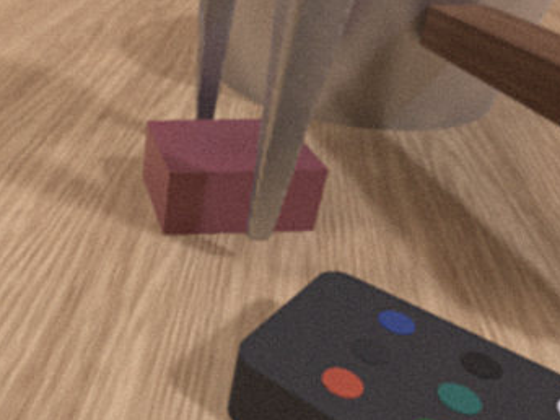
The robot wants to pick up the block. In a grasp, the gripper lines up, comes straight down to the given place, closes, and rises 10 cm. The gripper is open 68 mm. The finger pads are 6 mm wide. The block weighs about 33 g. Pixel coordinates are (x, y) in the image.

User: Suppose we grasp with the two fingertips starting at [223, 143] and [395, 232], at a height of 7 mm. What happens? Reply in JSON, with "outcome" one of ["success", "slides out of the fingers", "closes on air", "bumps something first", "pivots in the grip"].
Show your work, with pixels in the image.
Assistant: Way in: clear.
The fingers overlap it by 14 mm from their tips.
They meet a corner or a slope.
That's too steep for friction to hold.
Answer: {"outcome": "slides out of the fingers"}
